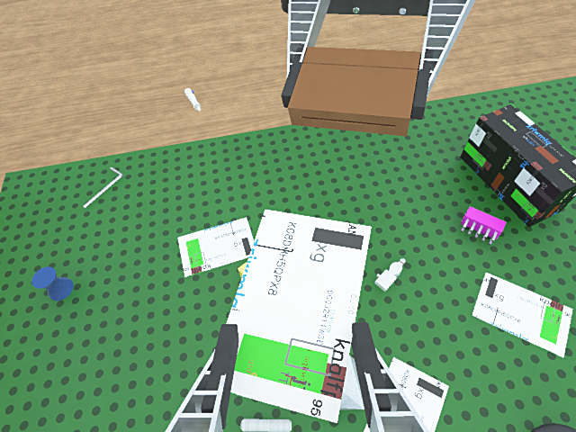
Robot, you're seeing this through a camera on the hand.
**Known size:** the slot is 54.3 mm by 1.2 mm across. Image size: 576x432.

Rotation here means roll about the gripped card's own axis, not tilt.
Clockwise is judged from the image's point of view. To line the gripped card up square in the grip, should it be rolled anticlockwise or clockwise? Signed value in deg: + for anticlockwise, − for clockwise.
-6
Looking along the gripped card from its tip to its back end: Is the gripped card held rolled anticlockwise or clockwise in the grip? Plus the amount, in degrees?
Clockwise, 6 degrees
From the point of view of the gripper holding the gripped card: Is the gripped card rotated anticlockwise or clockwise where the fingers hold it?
Anticlockwise
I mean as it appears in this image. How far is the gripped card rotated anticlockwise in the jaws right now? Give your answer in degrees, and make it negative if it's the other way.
6
